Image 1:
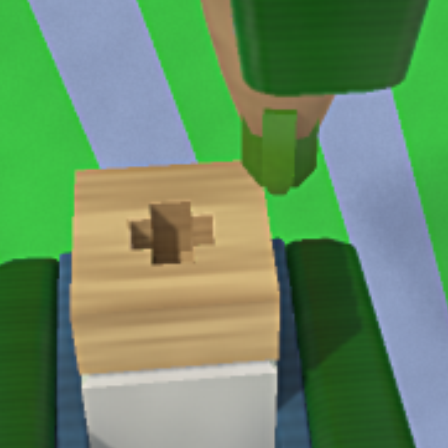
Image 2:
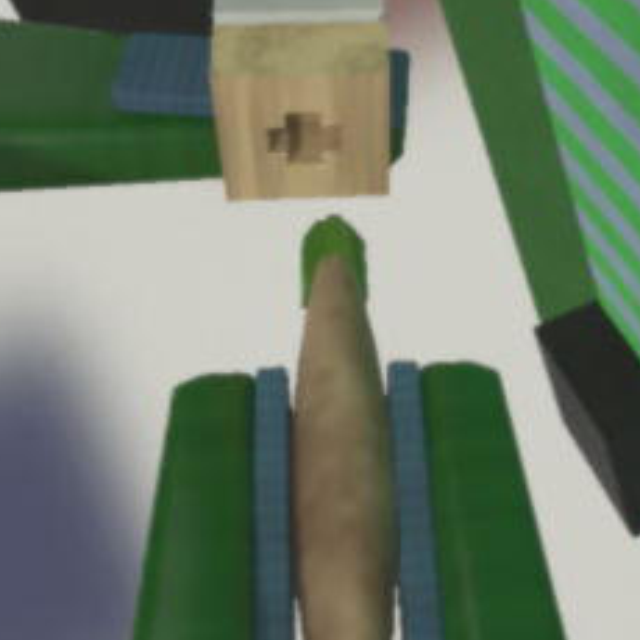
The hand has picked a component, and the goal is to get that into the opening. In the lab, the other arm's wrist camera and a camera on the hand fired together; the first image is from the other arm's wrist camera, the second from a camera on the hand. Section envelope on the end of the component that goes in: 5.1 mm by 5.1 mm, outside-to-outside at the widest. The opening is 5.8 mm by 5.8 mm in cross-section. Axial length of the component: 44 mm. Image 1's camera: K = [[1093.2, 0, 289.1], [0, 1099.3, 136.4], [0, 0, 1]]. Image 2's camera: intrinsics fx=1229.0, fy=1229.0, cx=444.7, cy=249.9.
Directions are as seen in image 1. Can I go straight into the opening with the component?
Not yet. Roll the component 10° counterclockwise, as seen from its rear end. Shift the component 7 mm left and 2 mm closer to the camera. Then push it straight in.

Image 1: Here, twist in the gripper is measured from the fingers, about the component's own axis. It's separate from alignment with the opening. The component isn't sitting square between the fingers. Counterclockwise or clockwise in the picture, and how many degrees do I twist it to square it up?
Counterclockwise, 10°

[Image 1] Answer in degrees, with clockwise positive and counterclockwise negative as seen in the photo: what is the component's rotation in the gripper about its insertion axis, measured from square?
+10°
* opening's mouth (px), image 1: [172, 231]
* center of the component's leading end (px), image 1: [278, 181]
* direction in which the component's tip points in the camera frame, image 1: [-0.03, 0.75, 0.66]
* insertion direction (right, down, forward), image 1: [-0.03, 0.75, 0.66]
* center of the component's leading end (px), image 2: [331, 224]
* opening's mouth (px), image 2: [304, 140]
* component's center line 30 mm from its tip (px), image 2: [345, 557]
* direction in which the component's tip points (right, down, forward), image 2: [-0.09, -0.76, 0.65]
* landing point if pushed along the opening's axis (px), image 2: [330, 204]
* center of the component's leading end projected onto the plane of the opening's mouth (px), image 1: [278, 205]
